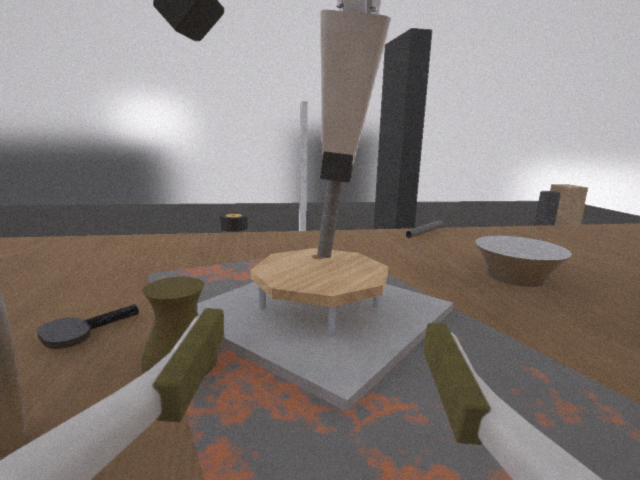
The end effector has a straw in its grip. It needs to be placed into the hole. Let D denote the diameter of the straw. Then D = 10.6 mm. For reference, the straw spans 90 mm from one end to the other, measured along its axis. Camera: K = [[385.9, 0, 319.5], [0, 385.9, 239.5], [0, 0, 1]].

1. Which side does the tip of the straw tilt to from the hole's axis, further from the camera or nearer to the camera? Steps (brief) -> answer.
If it were straight, the straw would be seen about 72° from end-on
It's seen about 78° from end-on
Its back end leans 78 - 72 = 6° further from the camera, so its tip points nearer to the camera
Answer: Nearer

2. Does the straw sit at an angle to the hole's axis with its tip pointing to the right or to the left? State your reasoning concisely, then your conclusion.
Tip at (323, 256)
50 mm back along its center line: (333, 188)
If it were straight, that would be at (325, 188)
The difference has a component of 8.4 px to the right
At about 1.4 px/mm, that's 8.4 / 1.4 = 6.0 mm
Its back end leans asin(6.0 / 50) = 7° that way, so its tip points to the left
Answer: Left
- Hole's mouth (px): (319, 256)
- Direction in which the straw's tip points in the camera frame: [-0.14, 0.98, 0.16]
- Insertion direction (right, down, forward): [-0.02, 0.96, 0.26]
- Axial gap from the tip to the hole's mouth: 3.8 mm
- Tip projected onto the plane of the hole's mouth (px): (323, 261)
